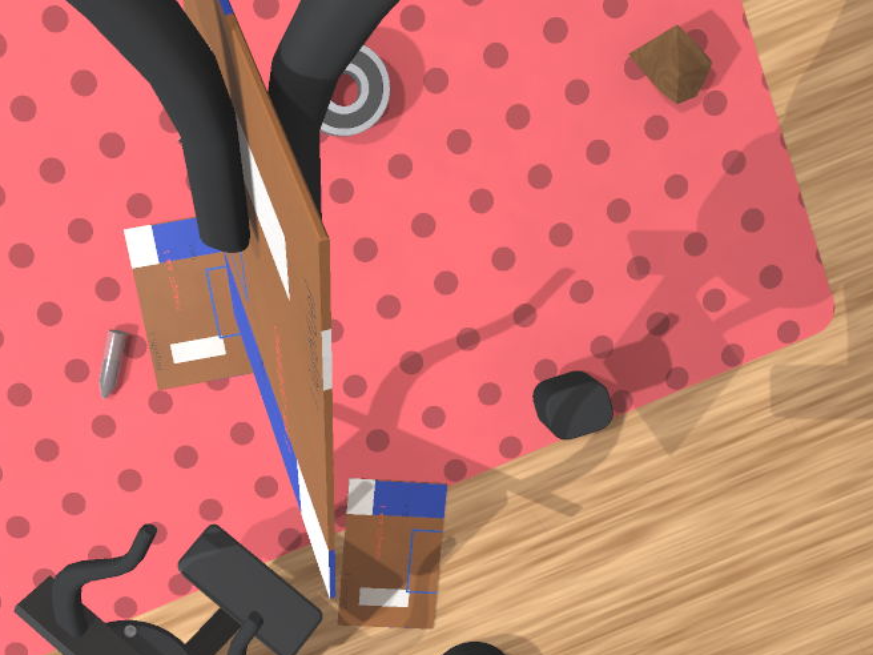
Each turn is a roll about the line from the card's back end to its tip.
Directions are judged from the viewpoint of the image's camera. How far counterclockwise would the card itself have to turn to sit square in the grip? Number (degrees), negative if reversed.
-19
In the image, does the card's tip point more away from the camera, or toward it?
away
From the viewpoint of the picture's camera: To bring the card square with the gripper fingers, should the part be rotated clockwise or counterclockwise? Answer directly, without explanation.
clockwise
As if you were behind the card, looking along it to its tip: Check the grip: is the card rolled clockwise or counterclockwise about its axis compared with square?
counterclockwise
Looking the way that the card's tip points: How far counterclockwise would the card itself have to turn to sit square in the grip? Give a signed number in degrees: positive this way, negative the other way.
-19
